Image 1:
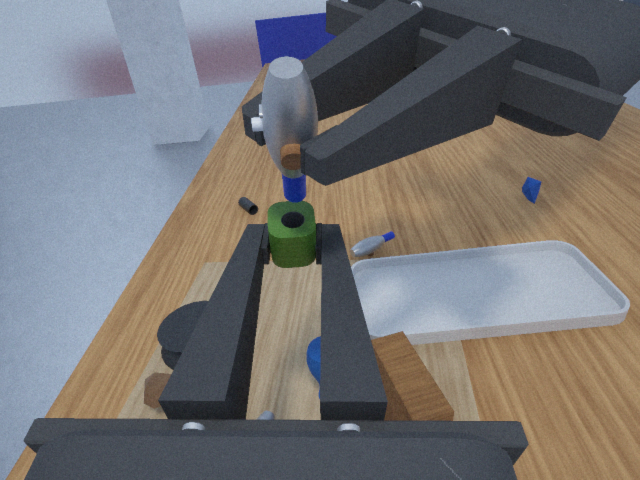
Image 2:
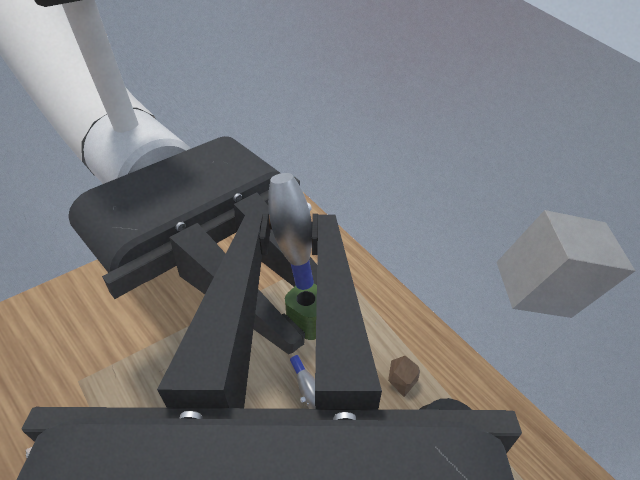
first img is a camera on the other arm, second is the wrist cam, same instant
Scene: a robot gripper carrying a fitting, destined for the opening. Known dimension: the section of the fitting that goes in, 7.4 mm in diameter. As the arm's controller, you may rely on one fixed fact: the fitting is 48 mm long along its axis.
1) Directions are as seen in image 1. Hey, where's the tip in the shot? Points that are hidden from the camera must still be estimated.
(295, 193)

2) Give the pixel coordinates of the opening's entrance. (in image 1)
(292, 219)

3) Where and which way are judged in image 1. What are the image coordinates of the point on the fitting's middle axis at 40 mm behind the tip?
(288, 94)

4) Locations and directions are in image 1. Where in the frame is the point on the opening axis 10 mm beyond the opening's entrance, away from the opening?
(291, 198)

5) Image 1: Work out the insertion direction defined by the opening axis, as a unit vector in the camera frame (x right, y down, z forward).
[0.00, 0.68, 0.73]

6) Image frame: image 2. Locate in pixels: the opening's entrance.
(305, 298)

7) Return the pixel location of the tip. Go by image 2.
(304, 284)

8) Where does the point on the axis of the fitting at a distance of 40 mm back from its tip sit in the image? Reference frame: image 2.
(286, 198)

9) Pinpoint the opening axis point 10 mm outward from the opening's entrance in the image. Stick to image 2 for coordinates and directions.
(305, 282)

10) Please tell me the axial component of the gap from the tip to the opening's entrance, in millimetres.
10.9 mm

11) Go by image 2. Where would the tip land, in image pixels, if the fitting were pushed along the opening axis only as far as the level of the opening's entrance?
(305, 301)

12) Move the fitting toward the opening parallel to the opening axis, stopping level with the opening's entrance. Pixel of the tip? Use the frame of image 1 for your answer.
(296, 217)

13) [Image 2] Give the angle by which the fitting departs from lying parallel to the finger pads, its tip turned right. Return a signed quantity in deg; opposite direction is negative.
8

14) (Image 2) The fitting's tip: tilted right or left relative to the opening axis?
Right

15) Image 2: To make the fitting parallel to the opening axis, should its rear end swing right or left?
Right

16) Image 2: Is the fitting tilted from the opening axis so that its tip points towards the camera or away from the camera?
Towards

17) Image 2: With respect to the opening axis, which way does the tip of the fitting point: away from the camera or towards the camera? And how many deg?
Towards, 8°

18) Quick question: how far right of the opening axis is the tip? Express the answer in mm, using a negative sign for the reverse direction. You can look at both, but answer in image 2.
-0.3

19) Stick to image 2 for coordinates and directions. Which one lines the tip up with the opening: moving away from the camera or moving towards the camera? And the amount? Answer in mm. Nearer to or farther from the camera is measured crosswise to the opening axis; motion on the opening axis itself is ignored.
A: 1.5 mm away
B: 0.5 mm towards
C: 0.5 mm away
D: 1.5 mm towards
A

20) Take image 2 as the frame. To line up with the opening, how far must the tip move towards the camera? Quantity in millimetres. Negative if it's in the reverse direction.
-1.5

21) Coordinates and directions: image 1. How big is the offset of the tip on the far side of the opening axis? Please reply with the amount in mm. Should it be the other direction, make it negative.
0.8
